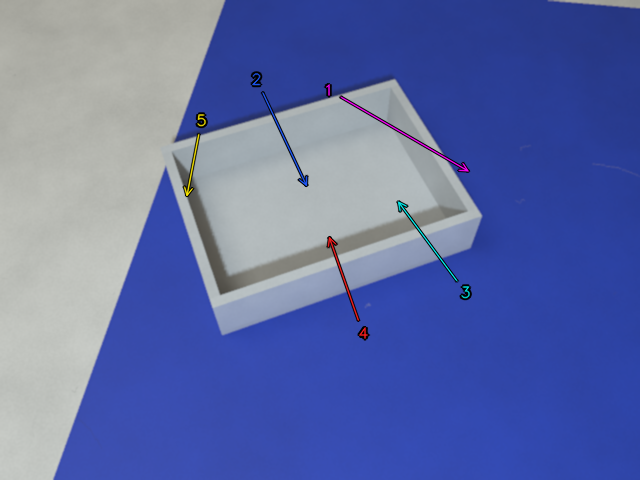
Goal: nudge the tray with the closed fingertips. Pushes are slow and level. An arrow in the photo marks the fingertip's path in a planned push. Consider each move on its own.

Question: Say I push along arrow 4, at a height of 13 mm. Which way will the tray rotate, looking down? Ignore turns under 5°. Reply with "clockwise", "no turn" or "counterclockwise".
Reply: no turn

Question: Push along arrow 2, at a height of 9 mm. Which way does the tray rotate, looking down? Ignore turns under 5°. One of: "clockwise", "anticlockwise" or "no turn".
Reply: no turn
